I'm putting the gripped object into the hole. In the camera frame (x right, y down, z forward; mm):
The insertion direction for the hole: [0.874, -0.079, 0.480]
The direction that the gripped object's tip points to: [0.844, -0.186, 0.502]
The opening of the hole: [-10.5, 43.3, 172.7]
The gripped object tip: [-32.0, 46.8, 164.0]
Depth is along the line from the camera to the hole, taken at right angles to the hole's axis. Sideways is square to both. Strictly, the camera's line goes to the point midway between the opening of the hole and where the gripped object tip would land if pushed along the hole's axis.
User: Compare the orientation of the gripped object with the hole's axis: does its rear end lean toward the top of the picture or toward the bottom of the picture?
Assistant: down

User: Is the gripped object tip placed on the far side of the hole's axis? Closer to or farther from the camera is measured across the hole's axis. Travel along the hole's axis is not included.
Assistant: yes

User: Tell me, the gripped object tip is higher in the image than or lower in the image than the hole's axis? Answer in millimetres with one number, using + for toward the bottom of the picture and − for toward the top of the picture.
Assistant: 1
